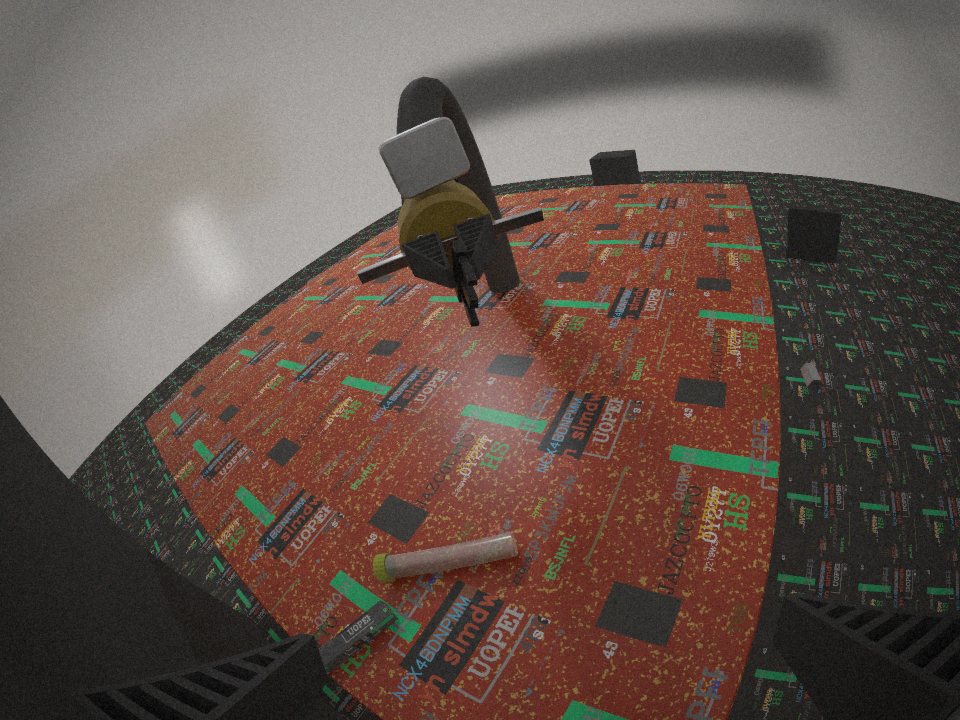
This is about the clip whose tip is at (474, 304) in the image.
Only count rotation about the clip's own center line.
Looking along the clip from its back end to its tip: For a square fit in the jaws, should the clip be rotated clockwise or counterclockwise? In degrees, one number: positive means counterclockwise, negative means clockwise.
-14
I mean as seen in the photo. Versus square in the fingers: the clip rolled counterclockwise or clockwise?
clockwise
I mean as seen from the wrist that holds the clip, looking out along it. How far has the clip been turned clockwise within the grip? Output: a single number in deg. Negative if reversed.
-14
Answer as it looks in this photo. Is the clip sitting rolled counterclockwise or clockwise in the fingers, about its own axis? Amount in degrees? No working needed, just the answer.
clockwise, 14 deg
